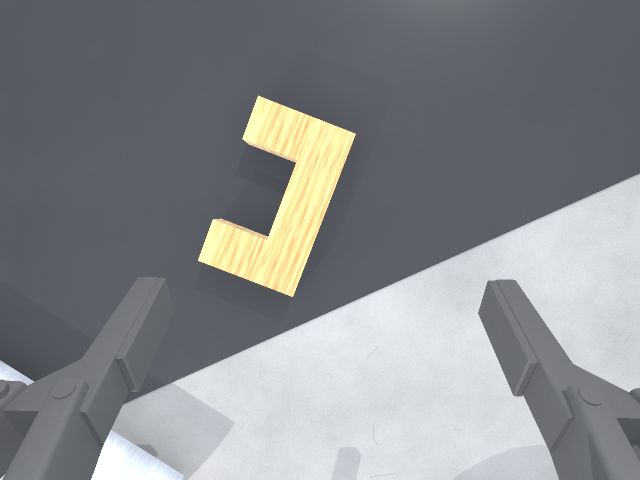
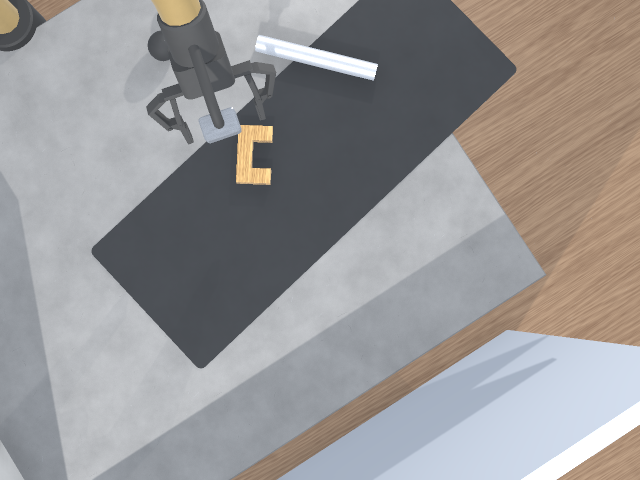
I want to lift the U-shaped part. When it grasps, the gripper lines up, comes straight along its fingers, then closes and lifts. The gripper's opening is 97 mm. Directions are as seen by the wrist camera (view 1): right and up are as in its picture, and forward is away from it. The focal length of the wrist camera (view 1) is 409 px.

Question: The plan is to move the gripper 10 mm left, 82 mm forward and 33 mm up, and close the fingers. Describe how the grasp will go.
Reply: It's held firmly, and lifts cleanly.

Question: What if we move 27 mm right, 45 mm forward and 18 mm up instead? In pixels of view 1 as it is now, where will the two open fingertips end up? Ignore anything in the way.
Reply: (272, 237) and (502, 239)

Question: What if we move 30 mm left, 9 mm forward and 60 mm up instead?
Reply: (91, 111) and (382, 112)

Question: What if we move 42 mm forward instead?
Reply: (207, 280) and (441, 282)
